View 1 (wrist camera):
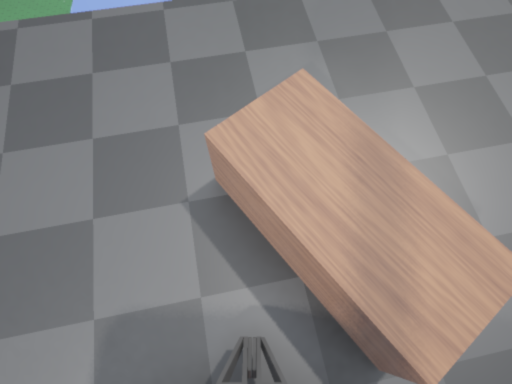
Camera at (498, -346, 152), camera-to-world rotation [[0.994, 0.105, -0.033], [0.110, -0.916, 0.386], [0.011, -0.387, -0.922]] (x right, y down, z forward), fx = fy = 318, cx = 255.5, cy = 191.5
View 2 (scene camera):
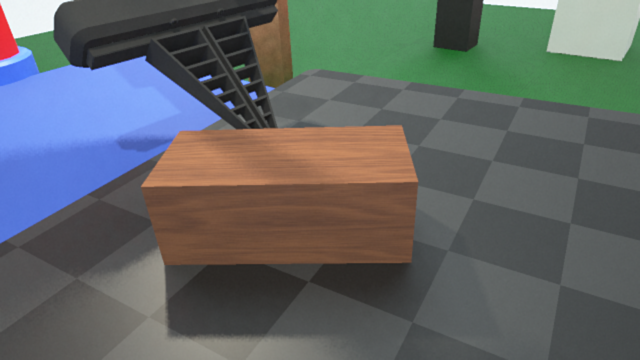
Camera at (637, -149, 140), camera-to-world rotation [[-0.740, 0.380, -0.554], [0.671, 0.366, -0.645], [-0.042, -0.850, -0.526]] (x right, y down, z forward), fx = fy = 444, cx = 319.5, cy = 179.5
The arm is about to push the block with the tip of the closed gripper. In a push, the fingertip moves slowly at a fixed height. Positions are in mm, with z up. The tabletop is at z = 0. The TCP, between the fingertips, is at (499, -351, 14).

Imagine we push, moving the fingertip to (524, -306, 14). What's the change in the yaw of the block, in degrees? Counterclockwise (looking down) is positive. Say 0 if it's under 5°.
0
